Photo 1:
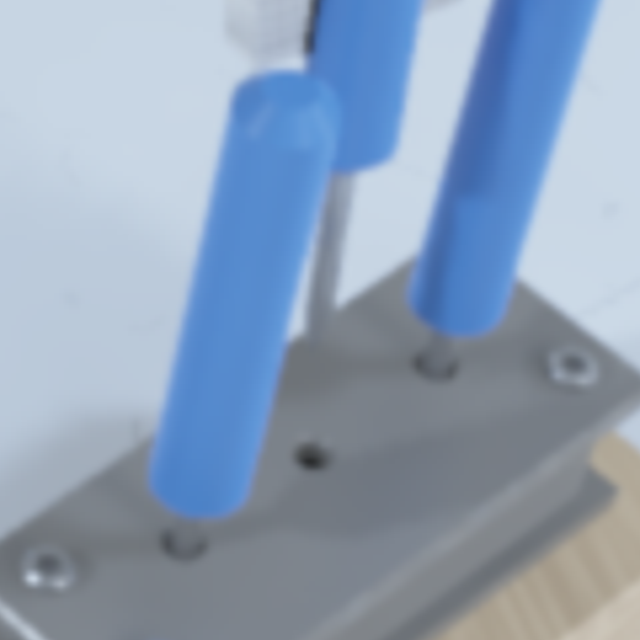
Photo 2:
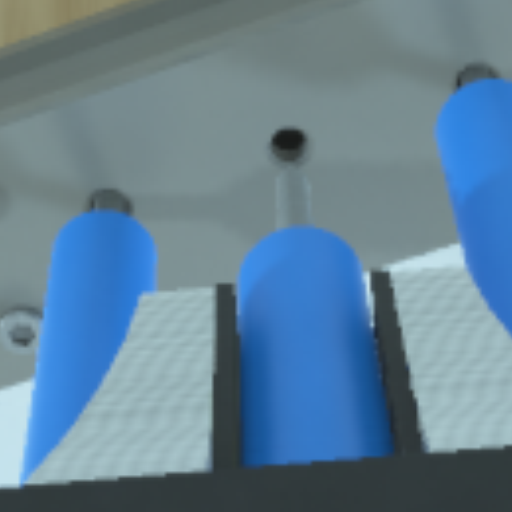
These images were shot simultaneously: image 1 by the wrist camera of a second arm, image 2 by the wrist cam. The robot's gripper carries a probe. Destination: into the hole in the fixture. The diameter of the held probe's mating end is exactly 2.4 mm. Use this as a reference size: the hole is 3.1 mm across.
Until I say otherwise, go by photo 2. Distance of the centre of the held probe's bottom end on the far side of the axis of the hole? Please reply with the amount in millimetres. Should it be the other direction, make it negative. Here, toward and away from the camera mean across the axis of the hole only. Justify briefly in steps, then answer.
Photo 2: tip at [289, 166], hole at [289, 147]
Photo 1: tip at [312, 351], hole at [312, 452]
Let g be the gap along the axis, d the offset away from photo 2's camera, and s the offset to the right in photo 2
s ≈ -0.1 mm
In photo 2 it looks 1.5 mm out along the axis: 0.44 g + 0.9 d = 1.5
In photo 1 it looks 8.0 mm out along the axis: 0.68 g - 0.54 d + 0.5 s = 8.0
Solving: g = 9.5 mm, d = -3.0 mm
Final answer: -3.0
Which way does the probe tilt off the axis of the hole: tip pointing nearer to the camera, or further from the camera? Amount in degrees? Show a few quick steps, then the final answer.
If it were straight, the probe would be seen about 27° from end-on
It's seen about 20° from end-on
Its rear end leans 27 - 20 = 7° nearer to the camera, so its tip points further from the camera
Final answer: 7° further
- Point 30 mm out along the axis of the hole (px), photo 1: [380, 200]
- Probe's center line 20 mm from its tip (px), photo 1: [342, 160]
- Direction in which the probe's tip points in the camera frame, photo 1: [-0.01, 0.66, 0.75]
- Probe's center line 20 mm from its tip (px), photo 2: [299, 271]
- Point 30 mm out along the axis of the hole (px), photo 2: [305, 344]
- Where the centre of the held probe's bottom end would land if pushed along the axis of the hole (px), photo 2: [285, 113]
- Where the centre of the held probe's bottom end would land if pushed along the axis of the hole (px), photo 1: [292, 427]
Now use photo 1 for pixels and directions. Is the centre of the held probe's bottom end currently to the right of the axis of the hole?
No
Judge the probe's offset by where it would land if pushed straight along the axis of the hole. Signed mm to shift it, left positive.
-2.1 mm
